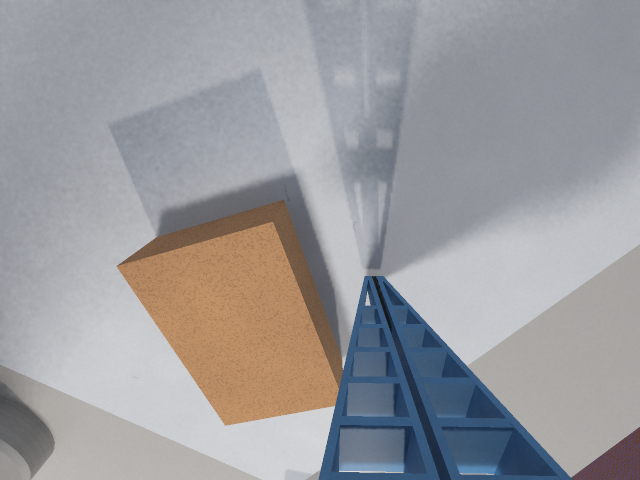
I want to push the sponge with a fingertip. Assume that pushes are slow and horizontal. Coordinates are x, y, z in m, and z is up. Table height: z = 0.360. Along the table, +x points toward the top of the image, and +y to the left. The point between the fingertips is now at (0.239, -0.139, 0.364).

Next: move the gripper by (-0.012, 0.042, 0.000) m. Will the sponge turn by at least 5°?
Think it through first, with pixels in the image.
The push goes from (373, 281) to (290, 300).
In the image, it goes mostly left.
The center of mass is at (252, 322). Projected to the push's height, it's at (256, 309).
The push's line passes through the center of mass.
Pushing left, through the center of mass, slides it with almost no turn.
Answer: No
